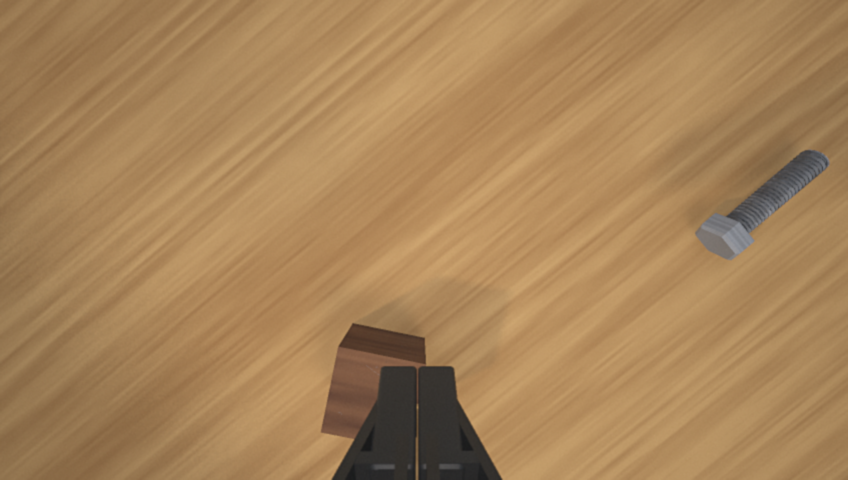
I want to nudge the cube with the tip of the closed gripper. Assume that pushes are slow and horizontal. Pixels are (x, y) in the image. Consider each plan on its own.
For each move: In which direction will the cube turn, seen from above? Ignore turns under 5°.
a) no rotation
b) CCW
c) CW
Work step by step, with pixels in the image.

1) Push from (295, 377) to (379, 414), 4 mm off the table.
Center of mass: (377, 380)
Looking along the push, its line passes 20 mm right of the center of mass.
Pushing on the right turns it counterclockwise.
Answer: b

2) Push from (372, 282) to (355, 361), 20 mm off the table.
Center of mass: (377, 380)
Looking along the push, its line passes 11 mm right of the center of mass.
Pushing on the right turns it counterclockwise.
Answer: b

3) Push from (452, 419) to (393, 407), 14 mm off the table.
Center of mass: (377, 380)
Looking along the push, its line passes 12 mm left of the center of mass.
Pushing on the left turns it clockwise.
Answer: c

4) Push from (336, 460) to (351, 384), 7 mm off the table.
Center of mass: (377, 380)
Looking along the push, its line passes 11 mm left of the center of mass.
Pushing on the left turns it clockwise.
Answer: c

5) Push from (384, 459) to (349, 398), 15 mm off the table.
Center of mass: (377, 380)
Looking along the push, its line passes 16 mm left of the center of mass.
Pushing on the left turns it clockwise.
Answer: c
